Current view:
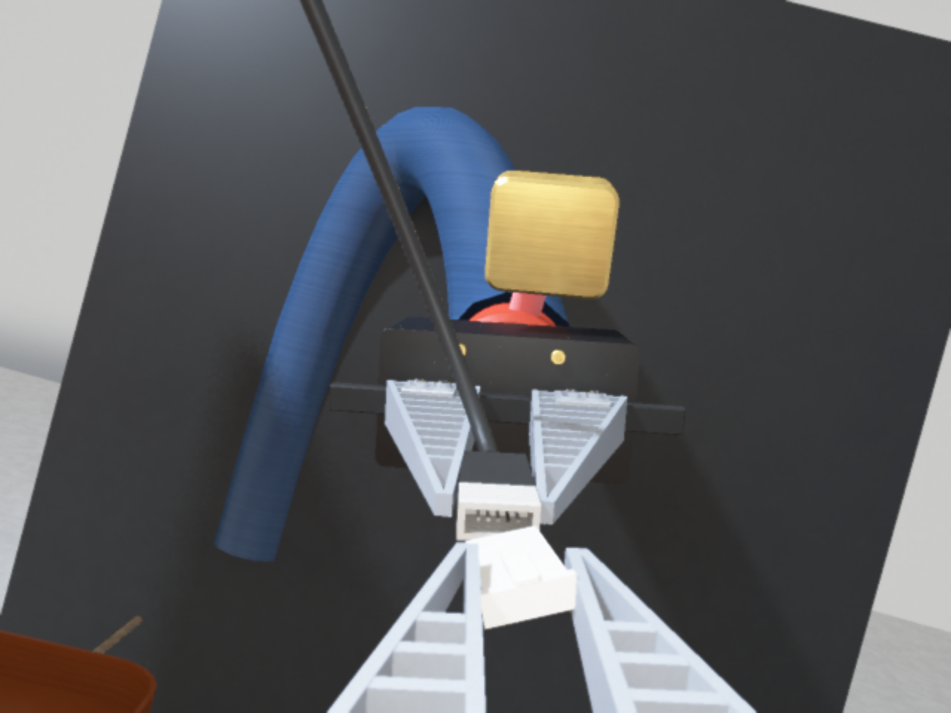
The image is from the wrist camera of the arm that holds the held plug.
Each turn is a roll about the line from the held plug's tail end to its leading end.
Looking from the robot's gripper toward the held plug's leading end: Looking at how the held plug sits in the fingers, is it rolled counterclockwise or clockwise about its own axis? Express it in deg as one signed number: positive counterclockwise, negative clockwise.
+14
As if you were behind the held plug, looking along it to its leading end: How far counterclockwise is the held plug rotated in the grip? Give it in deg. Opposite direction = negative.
+14
